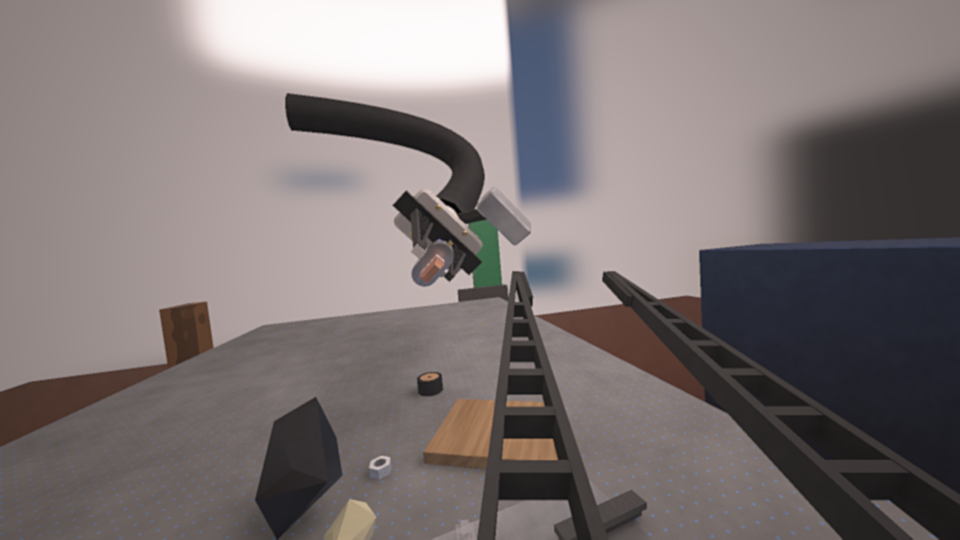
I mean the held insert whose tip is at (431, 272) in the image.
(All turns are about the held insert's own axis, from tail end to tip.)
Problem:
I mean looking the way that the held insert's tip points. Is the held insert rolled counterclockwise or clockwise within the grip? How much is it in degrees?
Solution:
Clockwise, 2°
